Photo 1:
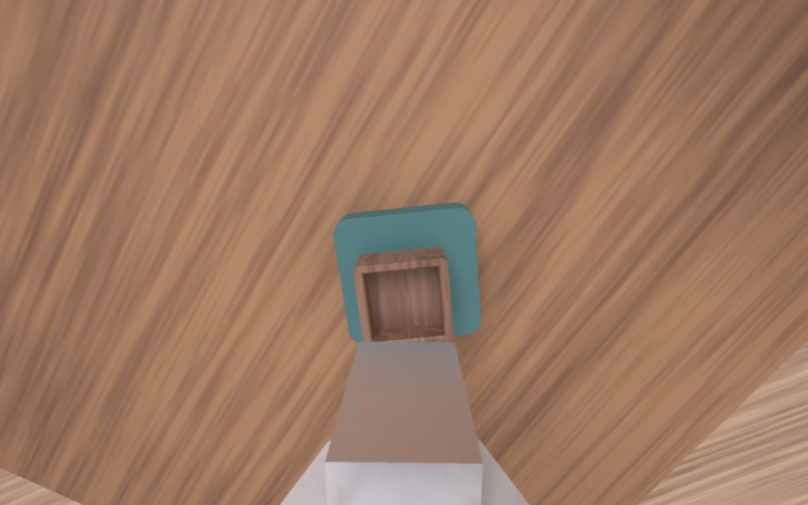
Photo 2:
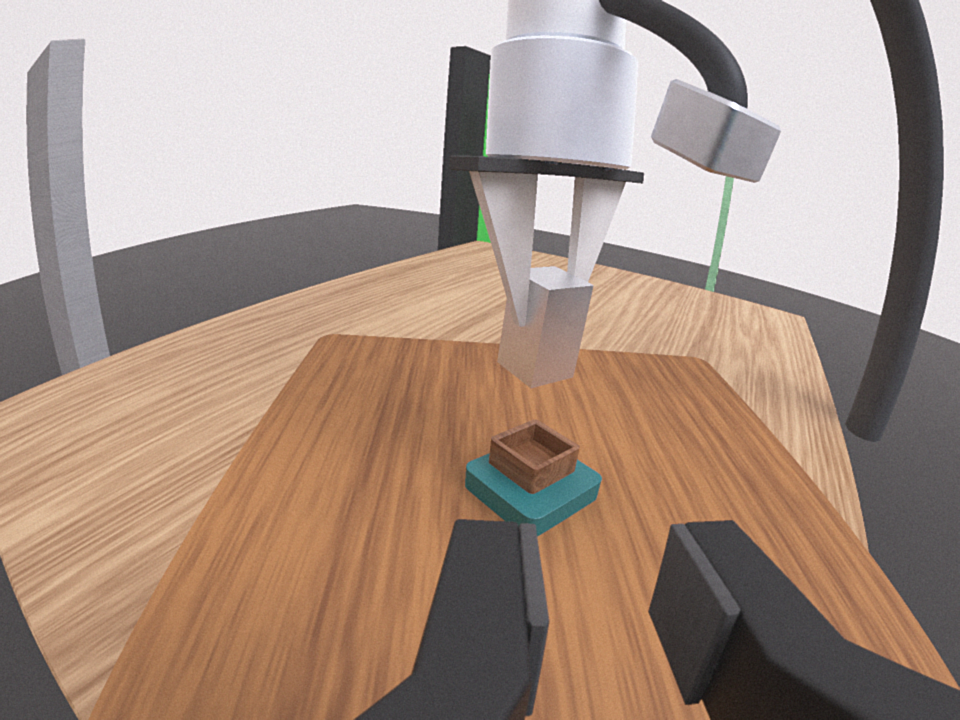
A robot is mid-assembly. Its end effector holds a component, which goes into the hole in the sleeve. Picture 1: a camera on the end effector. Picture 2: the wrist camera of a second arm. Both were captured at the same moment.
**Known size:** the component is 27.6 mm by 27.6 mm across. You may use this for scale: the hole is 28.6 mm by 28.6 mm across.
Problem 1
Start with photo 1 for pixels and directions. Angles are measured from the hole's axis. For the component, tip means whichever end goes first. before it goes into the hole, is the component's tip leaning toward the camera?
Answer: no
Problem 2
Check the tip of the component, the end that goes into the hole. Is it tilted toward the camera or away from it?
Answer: Away from it
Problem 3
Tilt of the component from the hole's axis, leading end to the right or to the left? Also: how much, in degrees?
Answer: Right, 0.6°
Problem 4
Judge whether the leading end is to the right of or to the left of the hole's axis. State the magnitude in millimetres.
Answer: Right, 0.8 mm
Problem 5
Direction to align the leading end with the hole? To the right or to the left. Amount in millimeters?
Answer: Left, 0.8 mm
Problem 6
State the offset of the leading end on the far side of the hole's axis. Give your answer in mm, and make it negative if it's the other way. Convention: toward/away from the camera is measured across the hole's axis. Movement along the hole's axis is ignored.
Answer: 7.5
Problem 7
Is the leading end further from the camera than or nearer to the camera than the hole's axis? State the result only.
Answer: Further
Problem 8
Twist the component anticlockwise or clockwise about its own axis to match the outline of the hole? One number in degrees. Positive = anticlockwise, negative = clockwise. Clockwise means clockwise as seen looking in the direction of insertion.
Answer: 6.1
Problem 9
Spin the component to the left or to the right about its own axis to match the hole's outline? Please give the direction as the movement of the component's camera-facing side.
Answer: Left
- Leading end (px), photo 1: [406, 385]
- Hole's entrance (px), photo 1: [404, 306]
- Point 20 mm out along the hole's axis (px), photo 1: [404, 330]
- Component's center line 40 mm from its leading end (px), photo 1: [404, 490]
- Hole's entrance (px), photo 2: [535, 442]
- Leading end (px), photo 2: [535, 369]
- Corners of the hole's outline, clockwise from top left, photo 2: [497, 438], [535, 422], [573, 446], [535, 465]
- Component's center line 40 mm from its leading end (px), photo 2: [549, 295]
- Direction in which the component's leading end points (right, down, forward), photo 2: [-0.12, 0.88, 0.46]
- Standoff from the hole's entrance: 39.9 mm
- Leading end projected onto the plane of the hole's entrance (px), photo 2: [525, 436]
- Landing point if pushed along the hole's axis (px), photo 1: [406, 324]
